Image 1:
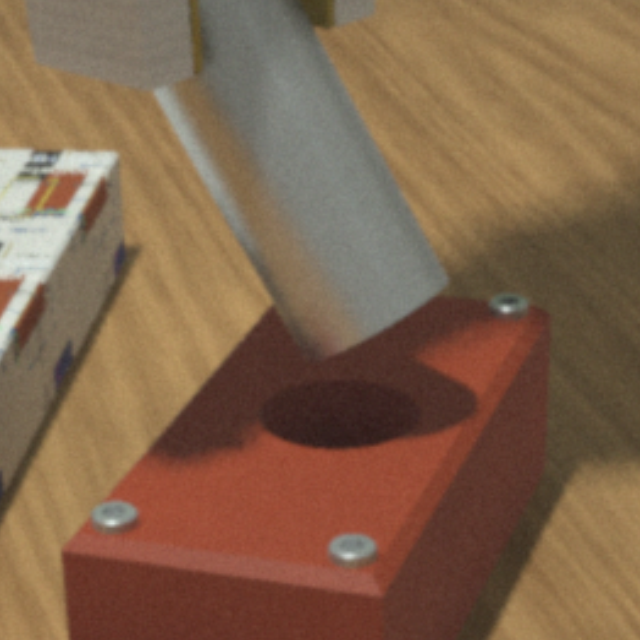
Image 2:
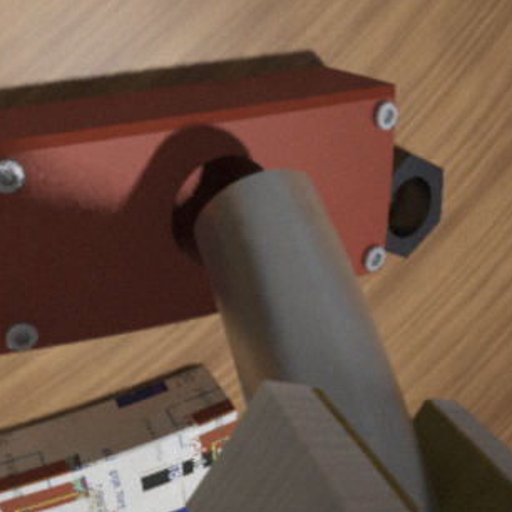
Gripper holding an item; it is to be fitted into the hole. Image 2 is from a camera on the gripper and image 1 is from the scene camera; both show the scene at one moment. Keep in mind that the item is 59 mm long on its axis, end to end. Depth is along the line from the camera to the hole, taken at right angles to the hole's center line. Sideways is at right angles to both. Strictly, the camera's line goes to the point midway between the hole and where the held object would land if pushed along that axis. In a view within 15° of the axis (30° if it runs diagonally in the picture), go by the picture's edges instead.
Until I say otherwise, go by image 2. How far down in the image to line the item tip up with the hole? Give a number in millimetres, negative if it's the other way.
3.3

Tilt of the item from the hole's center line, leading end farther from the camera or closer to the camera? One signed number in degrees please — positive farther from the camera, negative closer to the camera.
-19

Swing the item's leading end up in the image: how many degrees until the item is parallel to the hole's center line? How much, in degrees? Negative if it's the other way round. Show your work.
Leading end at x=255, y=213
30 mm back along its center line: x=314, y=372
If it were straight, that would be at x=357, y=288
The difference has a component of 95.4 px down in the image
At about 7.21 px/mm, that's 95.4 / 7.21 = 13.2 mm
Its back end leans asin(13.2 / 30) = 26° that way, so its leading end points up in the image
Answer: -26

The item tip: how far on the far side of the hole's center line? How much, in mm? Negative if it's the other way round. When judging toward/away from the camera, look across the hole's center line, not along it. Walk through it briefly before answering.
Image 2: leading end at x=255, y=213, hole at x=224, y=212
Image 1: leading end at x=376, y=319, hole at x=339, y=413
Let g be the gap along the axis, d the offset away from image 2's camera, and s the offset downward in image 2
s ≈ -3.3 mm
In image 2 it looks 4.5 mm out along the axis: 0.56 g + 0.83 d + 0.02 s = 4.5
In image 1 it looks 12.7 mm out along the axis: 0.91 g - 0.22 d + 0.36 s = 12.7
Solving: g = 14.3 mm, d = -4.1 mm
Answer: -4.1
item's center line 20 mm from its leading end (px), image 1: x=304, y=189
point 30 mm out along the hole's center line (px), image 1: x=336, y=207
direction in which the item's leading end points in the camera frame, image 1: [0.49, 0.82, 0.30]
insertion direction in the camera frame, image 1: [0.01, 0.82, 0.57]
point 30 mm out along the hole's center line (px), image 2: x=306, y=278
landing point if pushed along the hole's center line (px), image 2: x=220, y=188
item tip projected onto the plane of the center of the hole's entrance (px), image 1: x=377, y=415
